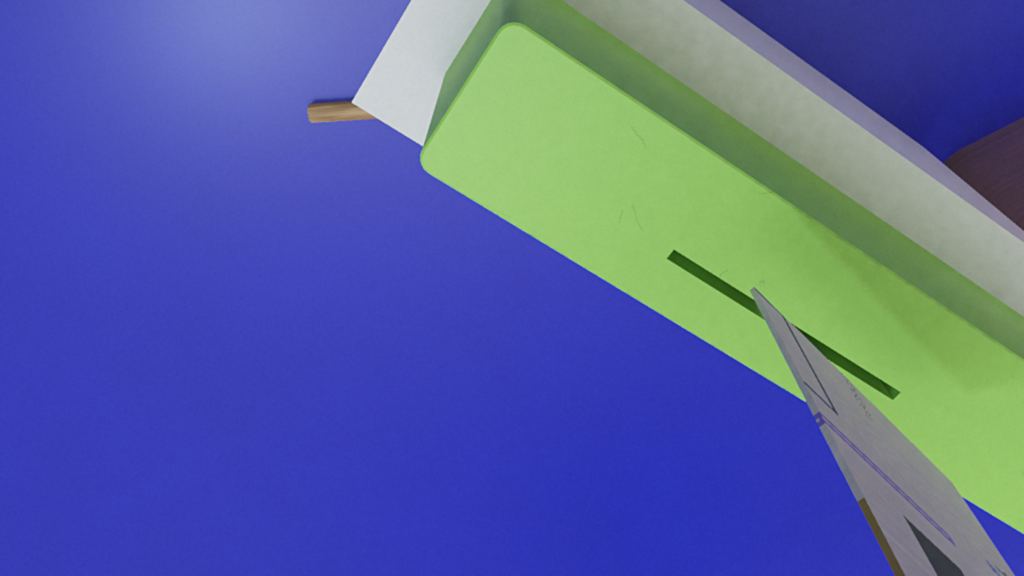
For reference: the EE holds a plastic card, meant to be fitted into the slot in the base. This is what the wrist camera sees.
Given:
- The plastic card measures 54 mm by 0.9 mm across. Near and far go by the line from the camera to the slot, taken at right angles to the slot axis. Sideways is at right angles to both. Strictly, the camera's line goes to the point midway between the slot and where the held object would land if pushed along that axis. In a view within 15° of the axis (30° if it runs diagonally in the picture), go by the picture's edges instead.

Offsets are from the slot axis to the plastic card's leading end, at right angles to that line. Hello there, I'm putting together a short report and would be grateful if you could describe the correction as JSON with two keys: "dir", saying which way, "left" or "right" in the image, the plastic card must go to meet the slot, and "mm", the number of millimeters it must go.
{"dir": "left", "mm": 5.1}
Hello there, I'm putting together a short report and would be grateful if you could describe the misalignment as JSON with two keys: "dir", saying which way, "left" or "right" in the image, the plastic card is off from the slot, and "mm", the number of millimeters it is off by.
{"dir": "right", "mm": 5.1}
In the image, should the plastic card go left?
Yes
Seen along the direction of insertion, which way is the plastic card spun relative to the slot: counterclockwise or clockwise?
It's spun clockwise.
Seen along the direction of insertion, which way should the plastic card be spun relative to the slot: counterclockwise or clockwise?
It should be spun counterclockwise.
